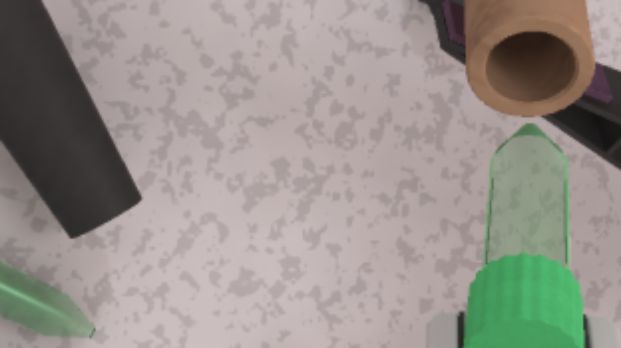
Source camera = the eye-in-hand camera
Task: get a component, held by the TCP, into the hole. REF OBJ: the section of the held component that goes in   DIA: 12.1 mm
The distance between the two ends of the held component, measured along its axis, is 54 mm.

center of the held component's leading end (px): [530, 130]
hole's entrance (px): [530, 69]
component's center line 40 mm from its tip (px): [525, 291]
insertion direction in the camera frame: [-0.01, -0.70, 0.71]
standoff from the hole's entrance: 11.1 mm
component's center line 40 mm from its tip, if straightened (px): [546, 325]
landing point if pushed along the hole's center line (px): [526, 86]

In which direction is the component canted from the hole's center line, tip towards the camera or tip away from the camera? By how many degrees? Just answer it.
away, 9.9°

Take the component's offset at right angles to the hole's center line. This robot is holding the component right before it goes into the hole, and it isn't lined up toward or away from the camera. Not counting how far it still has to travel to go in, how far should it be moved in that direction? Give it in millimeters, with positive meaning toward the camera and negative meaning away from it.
+3.6 mm

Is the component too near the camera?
No

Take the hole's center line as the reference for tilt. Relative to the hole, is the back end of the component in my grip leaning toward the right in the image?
No

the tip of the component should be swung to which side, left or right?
left
